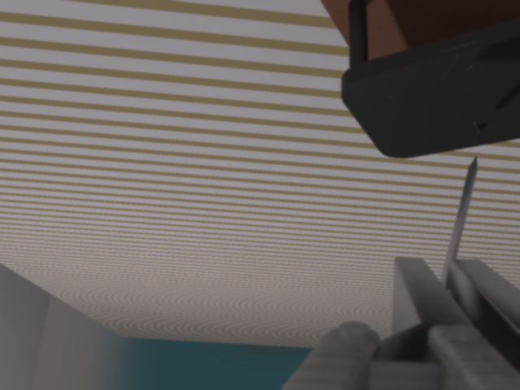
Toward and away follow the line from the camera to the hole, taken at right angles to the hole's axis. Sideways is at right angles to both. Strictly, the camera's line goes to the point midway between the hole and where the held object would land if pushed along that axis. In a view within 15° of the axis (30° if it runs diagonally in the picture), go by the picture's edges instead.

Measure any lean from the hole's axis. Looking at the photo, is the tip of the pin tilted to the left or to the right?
To the right.

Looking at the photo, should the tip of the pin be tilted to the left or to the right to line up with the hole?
To the left.

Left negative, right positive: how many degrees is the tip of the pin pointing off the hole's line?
17°

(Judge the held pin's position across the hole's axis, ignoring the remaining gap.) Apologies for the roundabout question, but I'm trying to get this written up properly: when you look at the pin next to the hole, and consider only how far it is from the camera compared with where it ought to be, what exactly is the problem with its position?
It's too close to the camera

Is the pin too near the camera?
Yes

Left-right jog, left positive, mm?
-2.5 mm
